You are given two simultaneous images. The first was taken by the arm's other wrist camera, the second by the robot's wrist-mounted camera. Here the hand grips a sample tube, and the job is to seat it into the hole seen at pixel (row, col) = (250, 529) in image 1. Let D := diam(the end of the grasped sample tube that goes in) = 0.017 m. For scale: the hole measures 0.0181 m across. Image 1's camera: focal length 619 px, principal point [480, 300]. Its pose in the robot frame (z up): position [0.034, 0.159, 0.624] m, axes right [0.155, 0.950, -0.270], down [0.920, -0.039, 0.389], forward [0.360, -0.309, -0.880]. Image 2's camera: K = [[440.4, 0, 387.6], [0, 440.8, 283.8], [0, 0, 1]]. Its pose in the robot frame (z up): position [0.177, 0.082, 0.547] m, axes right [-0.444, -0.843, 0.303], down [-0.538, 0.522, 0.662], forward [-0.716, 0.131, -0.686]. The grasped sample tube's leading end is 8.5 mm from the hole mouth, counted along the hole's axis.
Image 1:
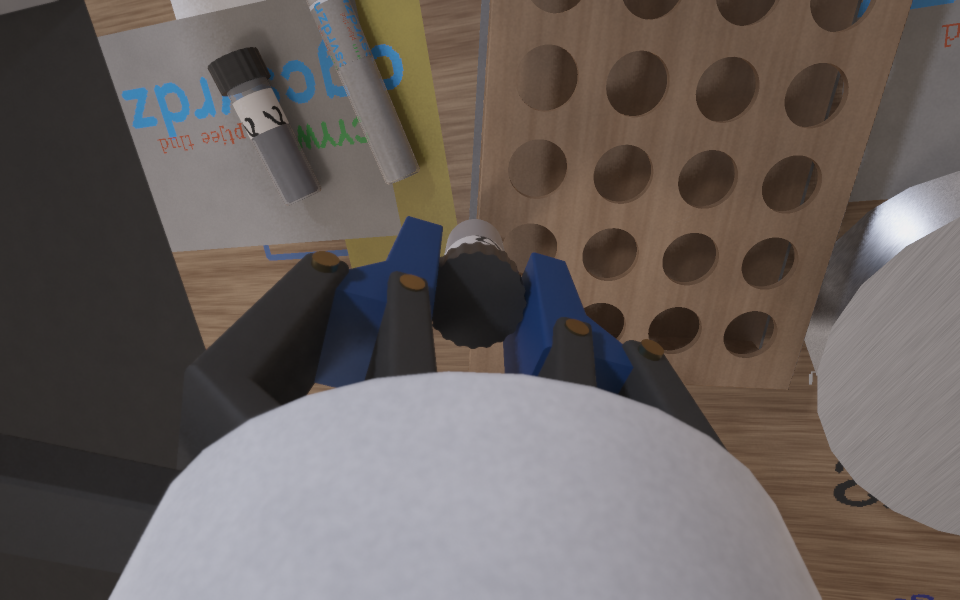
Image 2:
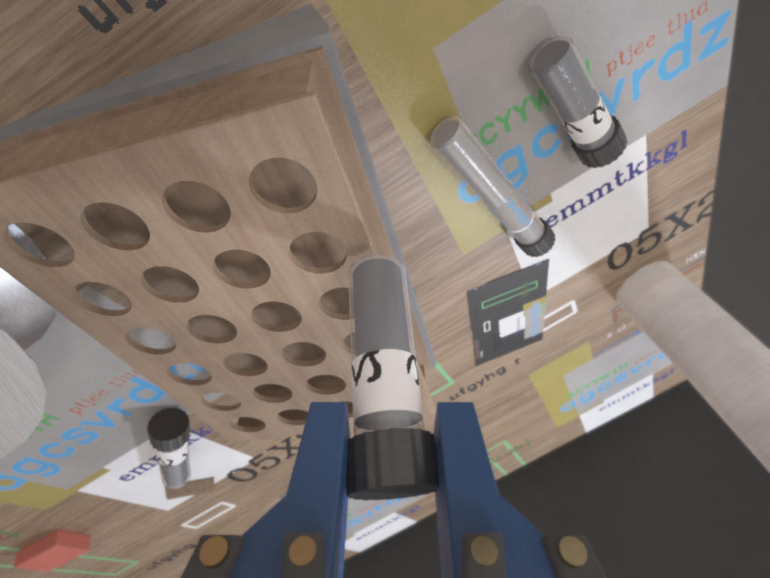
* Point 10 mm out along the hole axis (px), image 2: [315, 277]
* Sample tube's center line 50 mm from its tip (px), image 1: [475, 287]
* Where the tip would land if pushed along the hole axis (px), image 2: [376, 249]
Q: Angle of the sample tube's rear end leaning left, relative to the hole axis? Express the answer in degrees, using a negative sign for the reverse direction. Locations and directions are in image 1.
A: -1
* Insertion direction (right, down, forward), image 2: [-0.04, -0.74, 0.67]
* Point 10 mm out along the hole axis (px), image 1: [532, 262]
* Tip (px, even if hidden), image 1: [474, 246]
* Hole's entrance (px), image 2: [318, 253]
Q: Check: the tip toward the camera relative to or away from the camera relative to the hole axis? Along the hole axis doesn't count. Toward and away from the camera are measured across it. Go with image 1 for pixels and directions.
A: Toward
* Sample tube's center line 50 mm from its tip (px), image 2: [390, 441]
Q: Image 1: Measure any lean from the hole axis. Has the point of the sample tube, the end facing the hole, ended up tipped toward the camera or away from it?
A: Away from it
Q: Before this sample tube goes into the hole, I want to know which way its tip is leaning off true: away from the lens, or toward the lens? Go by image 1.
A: Away from the lens
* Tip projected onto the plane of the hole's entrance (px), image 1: [474, 237]
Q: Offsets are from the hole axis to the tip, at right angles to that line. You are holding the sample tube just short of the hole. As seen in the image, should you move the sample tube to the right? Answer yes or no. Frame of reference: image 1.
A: Yes
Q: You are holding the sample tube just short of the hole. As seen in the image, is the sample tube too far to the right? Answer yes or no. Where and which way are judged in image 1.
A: No
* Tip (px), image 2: [376, 269]
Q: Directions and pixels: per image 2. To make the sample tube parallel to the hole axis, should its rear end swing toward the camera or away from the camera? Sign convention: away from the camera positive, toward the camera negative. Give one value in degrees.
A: -9
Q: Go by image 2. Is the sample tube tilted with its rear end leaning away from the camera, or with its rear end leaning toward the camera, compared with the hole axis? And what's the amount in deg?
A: Away, 9°
